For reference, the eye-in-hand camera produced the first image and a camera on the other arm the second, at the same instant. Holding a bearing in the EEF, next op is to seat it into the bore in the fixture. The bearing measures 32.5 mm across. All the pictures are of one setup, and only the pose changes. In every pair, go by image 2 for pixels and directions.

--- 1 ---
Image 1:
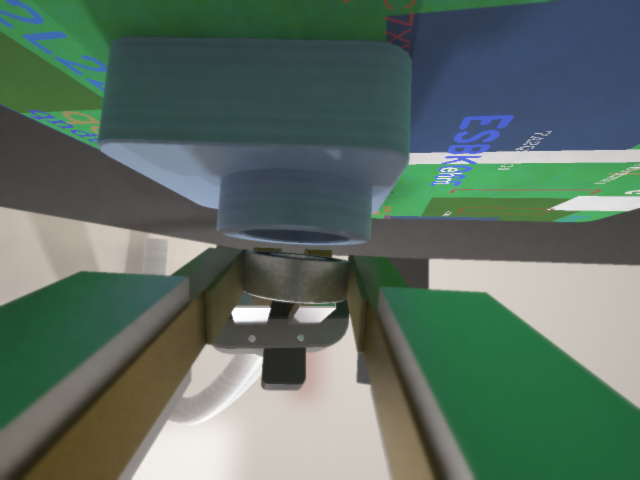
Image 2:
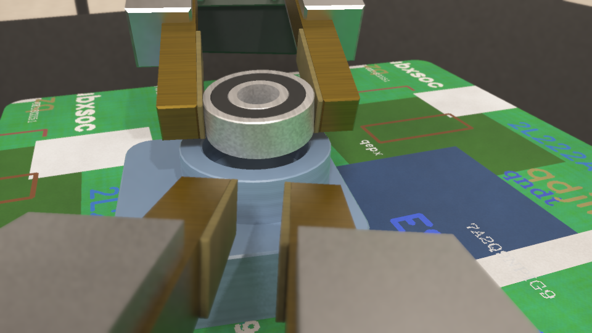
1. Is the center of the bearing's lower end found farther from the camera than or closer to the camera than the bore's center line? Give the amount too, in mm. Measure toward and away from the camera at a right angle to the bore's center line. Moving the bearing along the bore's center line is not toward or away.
Closer, 2 mm

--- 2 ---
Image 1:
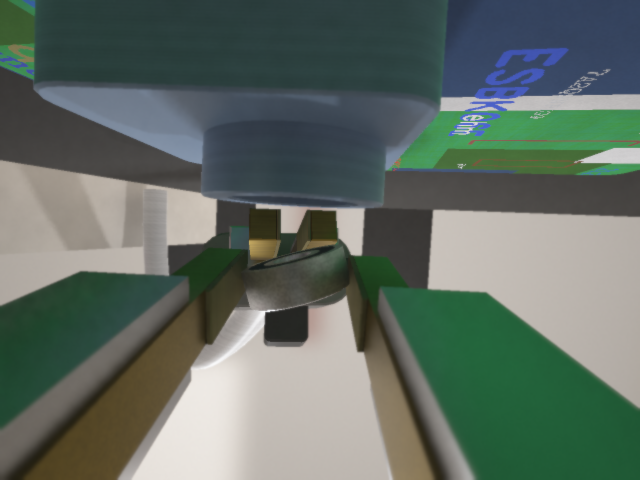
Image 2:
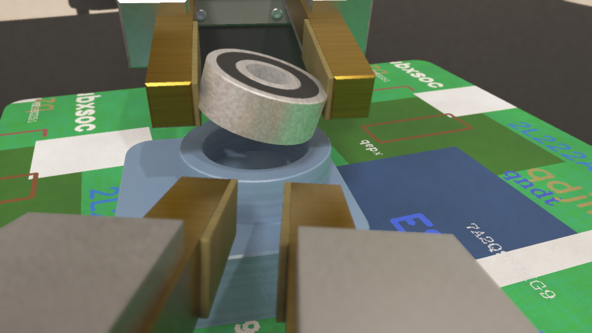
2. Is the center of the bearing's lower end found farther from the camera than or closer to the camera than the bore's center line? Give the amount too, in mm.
Closer, 15 mm

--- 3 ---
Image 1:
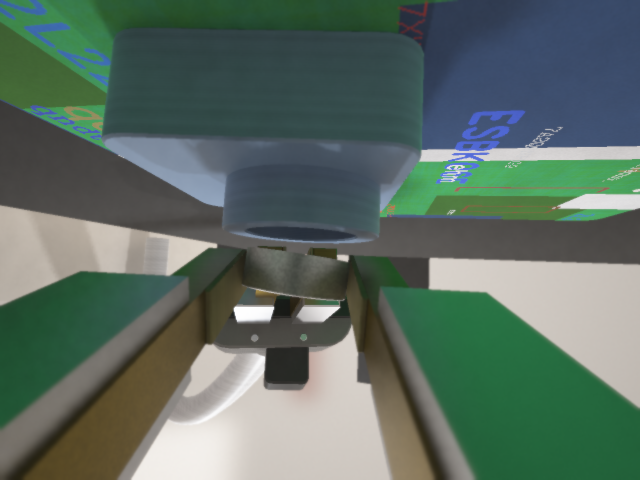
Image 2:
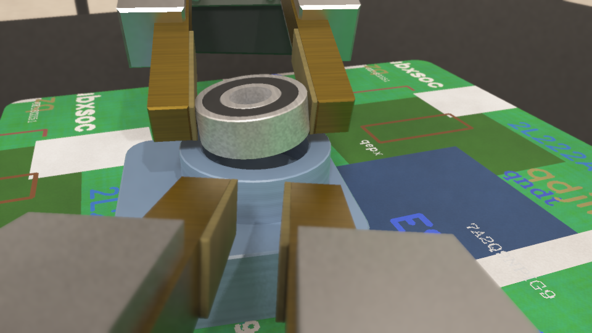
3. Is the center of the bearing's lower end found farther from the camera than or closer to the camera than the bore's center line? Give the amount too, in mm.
Closer, 4 mm

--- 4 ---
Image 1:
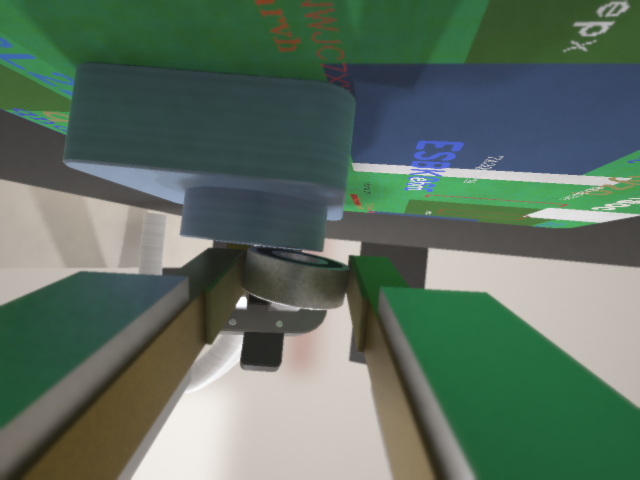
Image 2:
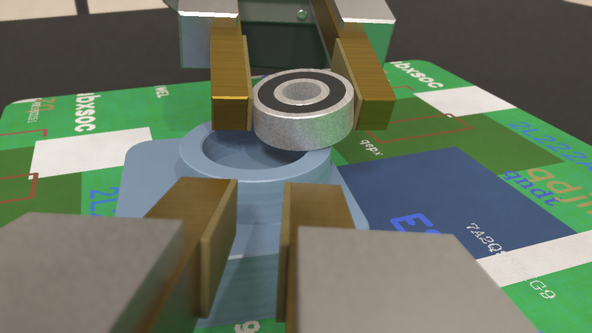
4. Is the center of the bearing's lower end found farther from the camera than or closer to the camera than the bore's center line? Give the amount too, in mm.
Farther, 10 mm

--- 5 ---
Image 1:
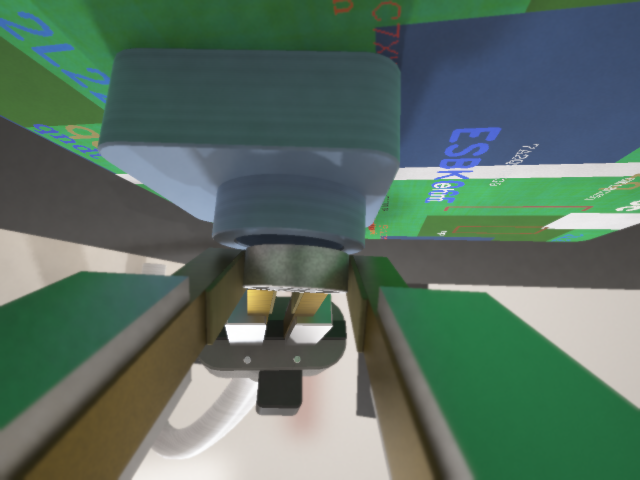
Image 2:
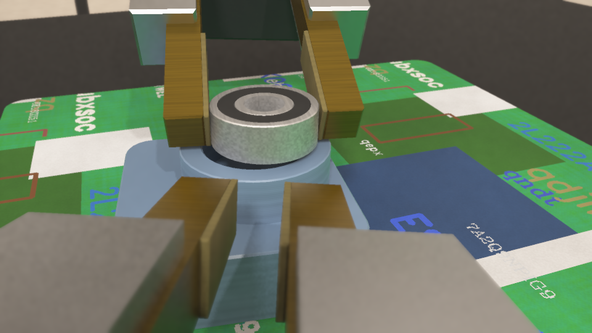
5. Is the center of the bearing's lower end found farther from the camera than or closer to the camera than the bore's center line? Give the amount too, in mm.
Closer, 2 mm

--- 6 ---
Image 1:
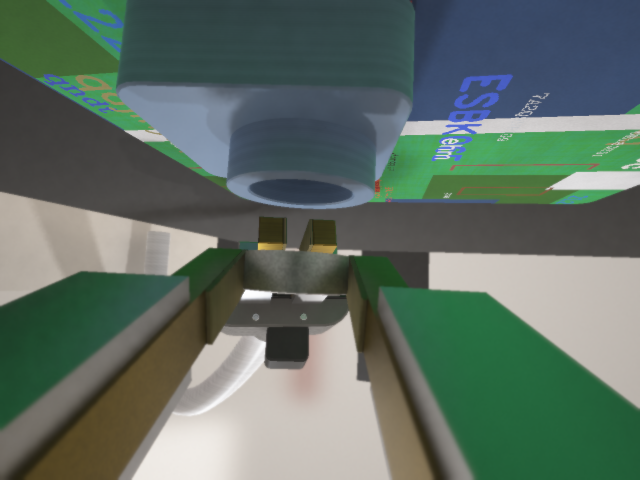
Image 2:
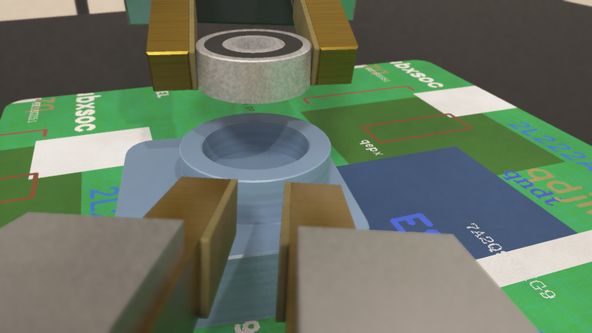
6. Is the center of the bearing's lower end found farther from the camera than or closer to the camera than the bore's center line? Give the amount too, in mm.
0 mm
